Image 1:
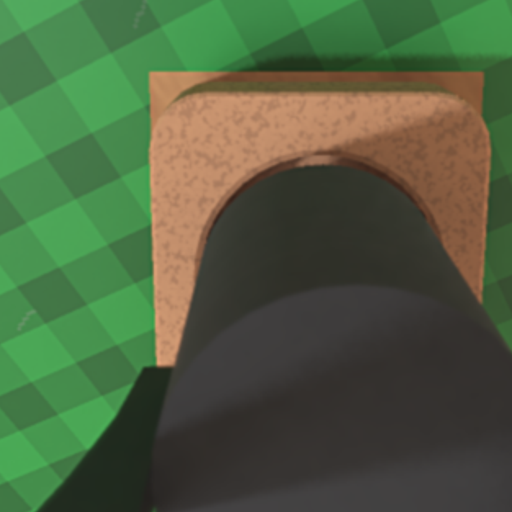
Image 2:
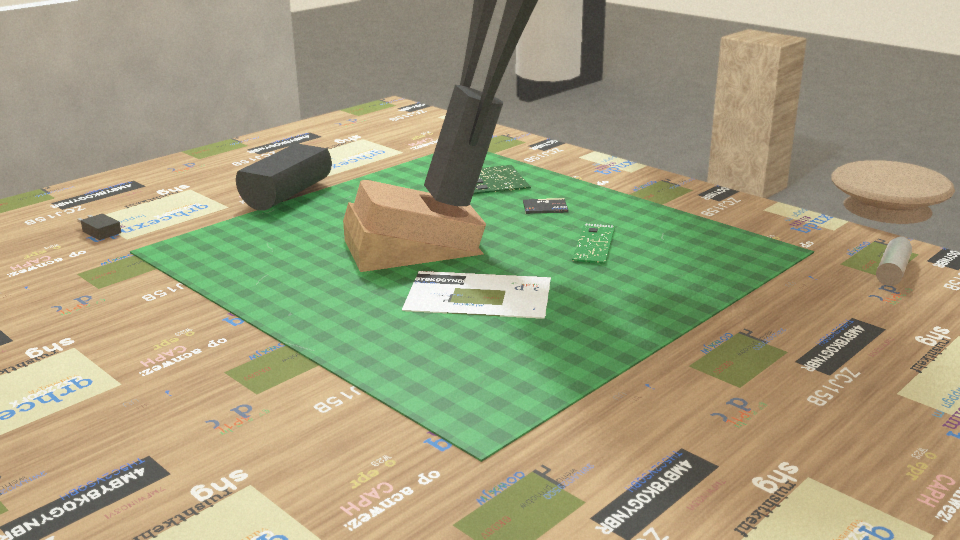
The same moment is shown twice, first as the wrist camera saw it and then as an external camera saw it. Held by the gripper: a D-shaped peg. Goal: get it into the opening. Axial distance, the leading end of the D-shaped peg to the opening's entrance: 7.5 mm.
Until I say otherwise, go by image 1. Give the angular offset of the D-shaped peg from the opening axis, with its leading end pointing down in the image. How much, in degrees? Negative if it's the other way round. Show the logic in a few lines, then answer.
Leading end at (321, 288)
50 mm back along its center line: (339, 400)
If it were straight, that would be at (339, 402)
The difference has a component of 2.5 px up in the image
At about 8.5 px/mm, that's 2.5 / 8.5 = 0.3 mm
Its tail end leans asin(0.3 / 50) = 0° that way
Answer: 0
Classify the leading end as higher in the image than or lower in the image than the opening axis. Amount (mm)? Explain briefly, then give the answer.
Leading end at (321, 288), opening at (320, 276)
Gap along the axis ≈ 7.5 mm
Pushed straight in, it lands at (319, 276)
Its miss has a component of 0.4 px up in the image
Scale that way ≈ 6.21 px/mm
Offset = 0.4 / 6.21 = 0.1 mm
Answer: higher, 0.1 mm
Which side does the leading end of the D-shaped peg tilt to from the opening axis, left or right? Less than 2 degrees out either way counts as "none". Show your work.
Leading end at (321, 288)
50 mm back along its center line: (339, 400)
If it were straight, that would be at (339, 402)
The difference has a component of 0.0 px left
At about 9.04 px/mm, that's 0.0 / 9.04 = 0.0 mm
Its tail end leans asin(0.0 / 50) = 0° that way
Answer: none
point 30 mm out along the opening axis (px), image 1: (329, 331)
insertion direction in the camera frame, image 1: [0.00, -0.33, 0.94]
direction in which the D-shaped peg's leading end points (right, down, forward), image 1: [0.00, -0.32, 0.95]
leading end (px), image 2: (443, 195)
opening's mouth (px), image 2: (440, 205)
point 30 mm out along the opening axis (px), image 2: (453, 164)
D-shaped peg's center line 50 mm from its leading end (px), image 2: (466, 126)
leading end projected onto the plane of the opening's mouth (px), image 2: (440, 205)
